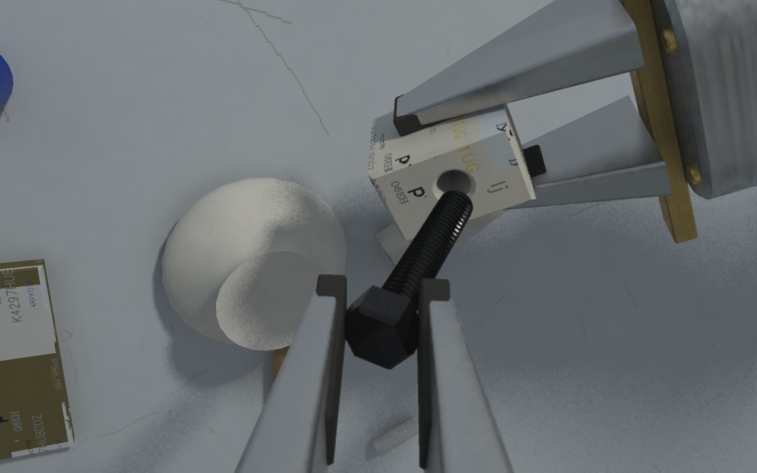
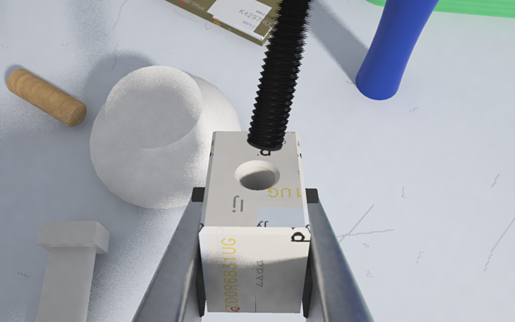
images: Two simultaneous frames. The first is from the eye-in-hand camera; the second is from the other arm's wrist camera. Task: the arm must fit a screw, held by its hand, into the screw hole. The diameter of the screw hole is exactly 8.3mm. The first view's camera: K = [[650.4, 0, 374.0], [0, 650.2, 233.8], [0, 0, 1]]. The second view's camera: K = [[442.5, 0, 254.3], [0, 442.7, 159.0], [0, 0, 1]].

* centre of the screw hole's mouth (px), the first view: (454, 187)
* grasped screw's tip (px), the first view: (456, 204)
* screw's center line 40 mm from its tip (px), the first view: (388, 317)
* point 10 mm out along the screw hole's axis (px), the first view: (456, 212)
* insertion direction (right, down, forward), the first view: [0.04, -0.62, 0.78]
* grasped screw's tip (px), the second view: (264, 144)
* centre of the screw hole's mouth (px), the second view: (257, 174)
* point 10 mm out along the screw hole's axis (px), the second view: (257, 139)
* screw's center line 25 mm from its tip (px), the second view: (290, 23)
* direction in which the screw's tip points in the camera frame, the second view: [-0.20, 0.92, 0.35]
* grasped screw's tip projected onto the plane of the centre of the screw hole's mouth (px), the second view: (263, 176)
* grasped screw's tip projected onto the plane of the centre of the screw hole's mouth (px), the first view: (454, 182)
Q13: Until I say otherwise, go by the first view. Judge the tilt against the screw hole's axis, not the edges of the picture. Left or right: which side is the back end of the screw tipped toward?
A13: Left
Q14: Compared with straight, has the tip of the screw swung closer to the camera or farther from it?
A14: farther
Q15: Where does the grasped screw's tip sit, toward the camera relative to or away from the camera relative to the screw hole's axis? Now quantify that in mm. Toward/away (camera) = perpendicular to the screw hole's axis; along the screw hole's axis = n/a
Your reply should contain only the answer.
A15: toward, 1.4 mm
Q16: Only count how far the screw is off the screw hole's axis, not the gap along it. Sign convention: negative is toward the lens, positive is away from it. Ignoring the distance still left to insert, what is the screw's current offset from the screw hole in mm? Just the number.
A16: -1.4
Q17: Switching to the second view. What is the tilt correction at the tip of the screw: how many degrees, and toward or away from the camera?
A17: 19° away from the camera
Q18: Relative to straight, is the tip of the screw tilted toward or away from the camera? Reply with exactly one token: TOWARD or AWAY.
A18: TOWARD
